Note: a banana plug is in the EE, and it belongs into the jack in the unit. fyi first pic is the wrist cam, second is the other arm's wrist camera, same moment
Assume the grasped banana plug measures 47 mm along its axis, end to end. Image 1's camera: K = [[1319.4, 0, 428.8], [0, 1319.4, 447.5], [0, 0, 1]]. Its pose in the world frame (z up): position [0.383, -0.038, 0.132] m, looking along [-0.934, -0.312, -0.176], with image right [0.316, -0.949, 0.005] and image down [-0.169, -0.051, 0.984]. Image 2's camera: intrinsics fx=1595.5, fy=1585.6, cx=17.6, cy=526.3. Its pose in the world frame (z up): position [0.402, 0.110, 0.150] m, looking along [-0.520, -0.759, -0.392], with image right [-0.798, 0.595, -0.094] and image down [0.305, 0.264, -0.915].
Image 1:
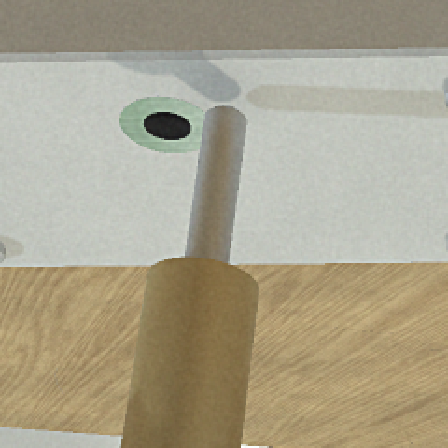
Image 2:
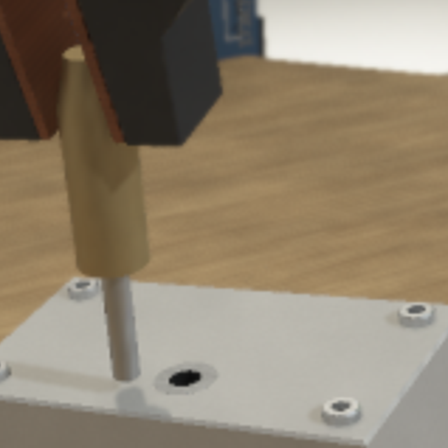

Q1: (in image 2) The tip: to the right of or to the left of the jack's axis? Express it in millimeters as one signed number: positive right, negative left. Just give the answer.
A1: -8.1
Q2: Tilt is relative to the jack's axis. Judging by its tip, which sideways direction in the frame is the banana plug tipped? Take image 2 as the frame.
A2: Left
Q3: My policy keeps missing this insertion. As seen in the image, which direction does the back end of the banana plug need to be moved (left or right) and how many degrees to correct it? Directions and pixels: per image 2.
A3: Left, 4 degrees
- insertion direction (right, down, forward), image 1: [0.00, -0.93, 0.37]
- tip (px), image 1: (226, 113)
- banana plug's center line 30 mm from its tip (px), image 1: (186, 408)
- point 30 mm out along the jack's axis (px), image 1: (143, 405)
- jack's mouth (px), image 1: (167, 125)
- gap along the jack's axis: 2.0 mm
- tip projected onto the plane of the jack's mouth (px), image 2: (129, 389)
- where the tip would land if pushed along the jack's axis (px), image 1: (227, 96)
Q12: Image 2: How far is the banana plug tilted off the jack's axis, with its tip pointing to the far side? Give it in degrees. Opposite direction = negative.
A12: 1
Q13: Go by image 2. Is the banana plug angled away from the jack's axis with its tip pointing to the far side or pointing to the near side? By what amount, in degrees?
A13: far side, 1°
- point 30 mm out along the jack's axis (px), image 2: (151, 182)
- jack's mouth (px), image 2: (185, 378)
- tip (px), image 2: (127, 377)
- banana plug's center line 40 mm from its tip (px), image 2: (95, 105)
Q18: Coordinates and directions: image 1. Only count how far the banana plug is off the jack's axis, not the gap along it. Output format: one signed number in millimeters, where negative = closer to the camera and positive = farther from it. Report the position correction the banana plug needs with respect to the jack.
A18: 5.9
